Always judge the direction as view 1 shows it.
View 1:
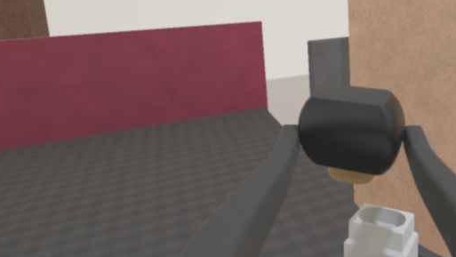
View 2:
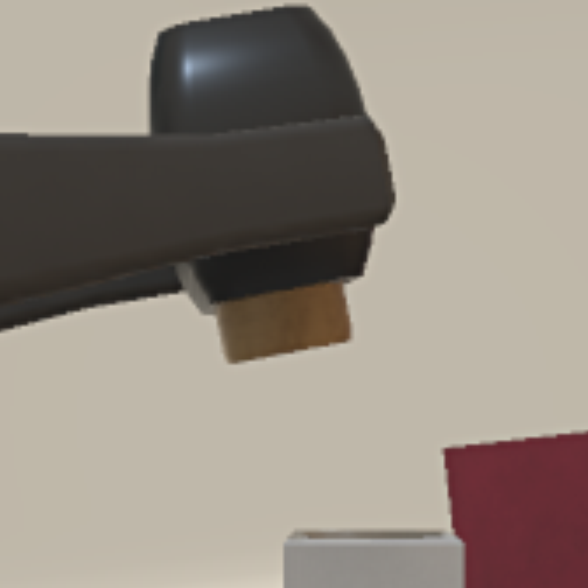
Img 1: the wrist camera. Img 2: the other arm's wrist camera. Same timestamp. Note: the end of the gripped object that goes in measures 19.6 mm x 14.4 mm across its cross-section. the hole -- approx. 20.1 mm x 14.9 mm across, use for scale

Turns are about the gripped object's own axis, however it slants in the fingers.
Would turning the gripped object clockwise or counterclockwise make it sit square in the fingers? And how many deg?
17 degrees counterclockwise
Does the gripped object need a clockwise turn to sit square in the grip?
No
